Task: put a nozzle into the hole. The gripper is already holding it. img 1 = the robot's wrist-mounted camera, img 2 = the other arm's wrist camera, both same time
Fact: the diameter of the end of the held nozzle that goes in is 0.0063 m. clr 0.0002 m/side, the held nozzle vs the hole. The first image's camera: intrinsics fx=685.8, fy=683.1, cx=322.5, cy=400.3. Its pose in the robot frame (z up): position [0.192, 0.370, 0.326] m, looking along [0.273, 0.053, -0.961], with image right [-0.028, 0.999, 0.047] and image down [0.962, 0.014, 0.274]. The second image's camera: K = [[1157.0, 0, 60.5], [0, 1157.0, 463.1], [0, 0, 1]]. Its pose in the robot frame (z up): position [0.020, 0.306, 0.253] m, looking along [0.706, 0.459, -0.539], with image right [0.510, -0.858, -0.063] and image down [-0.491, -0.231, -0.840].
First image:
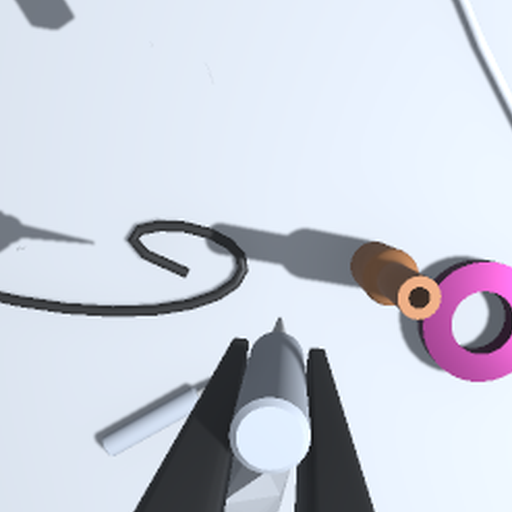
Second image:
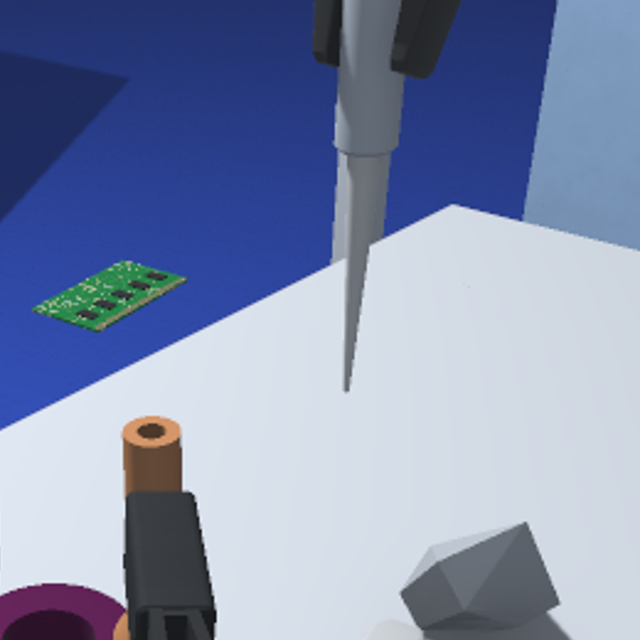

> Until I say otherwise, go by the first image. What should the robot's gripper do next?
Shift the nozzle 42 mm right and 3 mm toward the top of the picture. Then push it straight in.
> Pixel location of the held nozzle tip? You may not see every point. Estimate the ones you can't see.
(280, 319)
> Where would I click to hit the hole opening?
(419, 297)
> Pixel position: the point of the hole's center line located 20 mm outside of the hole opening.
(432, 307)
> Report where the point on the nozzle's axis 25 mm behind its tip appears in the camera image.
(278, 335)
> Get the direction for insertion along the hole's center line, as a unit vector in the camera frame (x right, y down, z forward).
[-0.05, -0.27, 0.96]
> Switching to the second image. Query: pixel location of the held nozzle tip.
(346, 390)
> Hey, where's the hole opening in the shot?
(151, 431)
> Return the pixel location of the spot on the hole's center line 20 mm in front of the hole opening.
(149, 352)
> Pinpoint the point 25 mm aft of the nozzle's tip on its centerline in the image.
(355, 276)
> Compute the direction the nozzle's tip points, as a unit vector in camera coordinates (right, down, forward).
[0.06, 0.84, 0.54]
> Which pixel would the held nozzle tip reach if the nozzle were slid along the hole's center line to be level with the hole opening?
(340, 464)
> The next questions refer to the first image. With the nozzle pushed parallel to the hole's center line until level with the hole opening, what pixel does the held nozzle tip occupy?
(280, 310)
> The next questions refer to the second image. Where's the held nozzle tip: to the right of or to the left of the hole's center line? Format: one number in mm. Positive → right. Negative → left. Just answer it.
41
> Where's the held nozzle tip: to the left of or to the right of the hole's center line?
right
